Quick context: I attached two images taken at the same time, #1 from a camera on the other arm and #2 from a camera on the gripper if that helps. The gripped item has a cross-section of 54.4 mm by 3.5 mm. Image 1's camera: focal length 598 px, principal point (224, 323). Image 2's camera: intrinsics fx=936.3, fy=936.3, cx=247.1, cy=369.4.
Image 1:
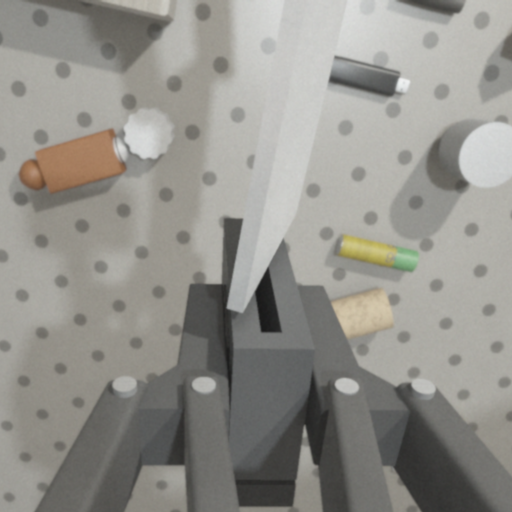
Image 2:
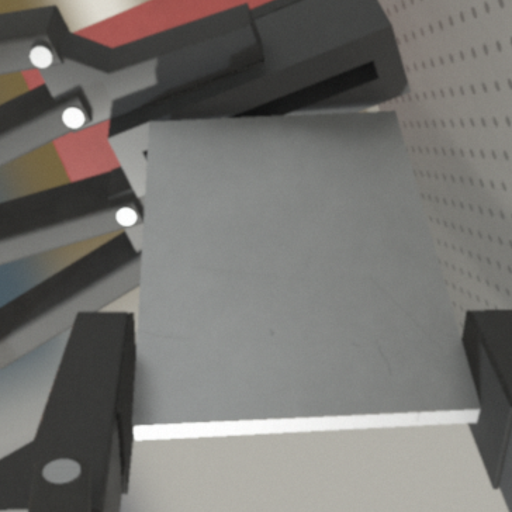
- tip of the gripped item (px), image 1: (266, 254)
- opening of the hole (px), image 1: (260, 270)
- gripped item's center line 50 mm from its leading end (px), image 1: (315, 33)
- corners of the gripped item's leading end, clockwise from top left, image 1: (283, 211), (295, 214), (242, 313), (226, 308)
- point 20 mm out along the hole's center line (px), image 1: (266, 191)
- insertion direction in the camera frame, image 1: [-0.03, 0.85, 0.53]
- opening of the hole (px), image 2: (258, 115)
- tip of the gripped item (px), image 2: (272, 122)
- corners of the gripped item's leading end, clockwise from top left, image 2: (149, 121), (395, 110), (394, 124), (150, 135)
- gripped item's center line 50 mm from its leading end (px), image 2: (288, 268)
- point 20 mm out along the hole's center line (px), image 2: (266, 155)
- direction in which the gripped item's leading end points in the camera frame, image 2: [-0.04, -0.72, 0.69]
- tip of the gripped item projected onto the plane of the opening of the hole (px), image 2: (271, 117)
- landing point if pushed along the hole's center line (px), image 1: (265, 266)

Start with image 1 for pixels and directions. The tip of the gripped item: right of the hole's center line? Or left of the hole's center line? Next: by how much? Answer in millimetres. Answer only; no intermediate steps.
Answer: right, 1 mm

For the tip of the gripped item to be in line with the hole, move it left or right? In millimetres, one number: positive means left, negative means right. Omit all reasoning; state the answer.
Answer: 1

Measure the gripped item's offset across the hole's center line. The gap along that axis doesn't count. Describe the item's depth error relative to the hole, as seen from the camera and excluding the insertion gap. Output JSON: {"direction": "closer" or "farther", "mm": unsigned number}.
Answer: {"direction": "farther", "mm": 3}

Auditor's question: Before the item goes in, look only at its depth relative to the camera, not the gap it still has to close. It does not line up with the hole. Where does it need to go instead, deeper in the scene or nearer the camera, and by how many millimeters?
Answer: Nearer the camera, 3 mm

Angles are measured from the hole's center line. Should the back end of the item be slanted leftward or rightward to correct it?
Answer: It should be slanted leftward.

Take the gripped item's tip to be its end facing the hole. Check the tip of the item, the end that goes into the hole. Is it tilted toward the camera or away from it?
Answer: Away from it

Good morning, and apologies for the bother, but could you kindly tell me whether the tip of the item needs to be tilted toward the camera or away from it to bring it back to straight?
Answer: Toward

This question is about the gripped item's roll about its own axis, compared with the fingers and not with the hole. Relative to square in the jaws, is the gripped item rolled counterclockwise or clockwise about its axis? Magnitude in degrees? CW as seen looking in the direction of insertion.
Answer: counterclockwise, 3°

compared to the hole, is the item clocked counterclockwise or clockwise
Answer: clockwise

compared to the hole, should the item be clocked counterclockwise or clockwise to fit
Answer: counterclockwise

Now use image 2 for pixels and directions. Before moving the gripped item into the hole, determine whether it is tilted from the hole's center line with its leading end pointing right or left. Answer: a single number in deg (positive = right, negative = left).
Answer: 3

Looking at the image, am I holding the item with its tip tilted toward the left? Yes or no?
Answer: No

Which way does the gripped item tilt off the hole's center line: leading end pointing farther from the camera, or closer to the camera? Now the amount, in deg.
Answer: closer, 7°
